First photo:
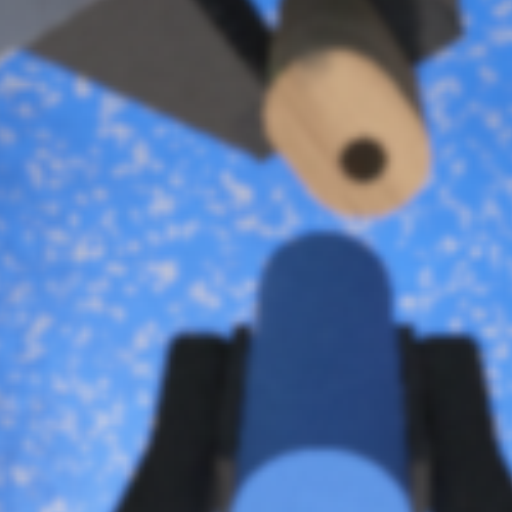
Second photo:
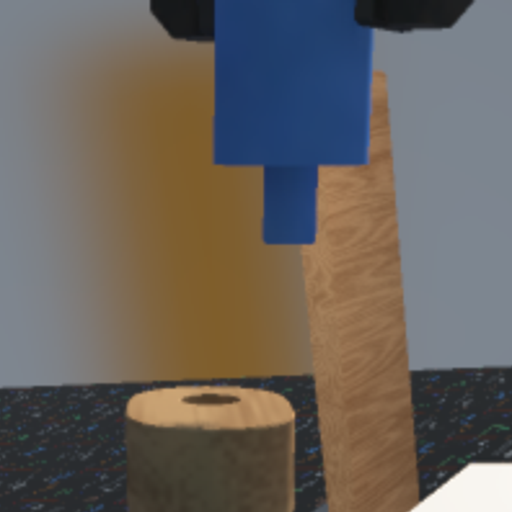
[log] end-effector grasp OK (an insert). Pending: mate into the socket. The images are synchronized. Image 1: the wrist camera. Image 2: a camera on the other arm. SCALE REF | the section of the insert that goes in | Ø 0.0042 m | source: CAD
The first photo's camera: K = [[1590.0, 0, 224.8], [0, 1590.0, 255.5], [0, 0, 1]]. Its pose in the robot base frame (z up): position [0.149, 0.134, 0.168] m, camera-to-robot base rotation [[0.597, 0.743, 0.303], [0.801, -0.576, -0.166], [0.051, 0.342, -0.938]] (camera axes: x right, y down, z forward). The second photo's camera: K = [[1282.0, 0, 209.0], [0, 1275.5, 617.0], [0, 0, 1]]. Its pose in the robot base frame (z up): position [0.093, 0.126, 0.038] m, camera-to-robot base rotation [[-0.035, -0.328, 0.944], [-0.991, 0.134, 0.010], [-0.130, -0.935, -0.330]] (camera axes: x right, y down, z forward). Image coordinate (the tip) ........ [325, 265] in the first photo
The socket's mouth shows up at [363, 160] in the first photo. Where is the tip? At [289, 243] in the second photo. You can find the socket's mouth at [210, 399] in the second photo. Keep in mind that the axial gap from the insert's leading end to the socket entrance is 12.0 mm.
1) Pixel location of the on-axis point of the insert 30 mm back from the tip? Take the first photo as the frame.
[322, 428]

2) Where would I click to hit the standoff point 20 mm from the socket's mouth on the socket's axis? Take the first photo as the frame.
[368, 240]

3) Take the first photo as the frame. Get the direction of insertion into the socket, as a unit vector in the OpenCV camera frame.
[0.06, -0.40, 0.91]

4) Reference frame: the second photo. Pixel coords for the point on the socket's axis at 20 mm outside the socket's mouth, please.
[210, 136]

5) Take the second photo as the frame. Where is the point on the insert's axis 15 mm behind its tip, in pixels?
[293, 38]

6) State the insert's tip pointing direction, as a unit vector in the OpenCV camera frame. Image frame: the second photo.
[0.00, 0.94, 0.35]

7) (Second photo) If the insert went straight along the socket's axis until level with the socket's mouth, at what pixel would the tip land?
[286, 393]

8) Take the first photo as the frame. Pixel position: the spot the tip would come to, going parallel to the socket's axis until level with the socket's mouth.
[325, 215]

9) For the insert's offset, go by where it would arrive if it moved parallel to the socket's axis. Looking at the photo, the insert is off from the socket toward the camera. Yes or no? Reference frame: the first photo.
No

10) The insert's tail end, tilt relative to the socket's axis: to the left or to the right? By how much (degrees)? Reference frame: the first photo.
0 deg

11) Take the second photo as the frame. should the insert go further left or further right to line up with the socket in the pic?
further left

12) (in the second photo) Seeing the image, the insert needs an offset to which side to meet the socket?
The left
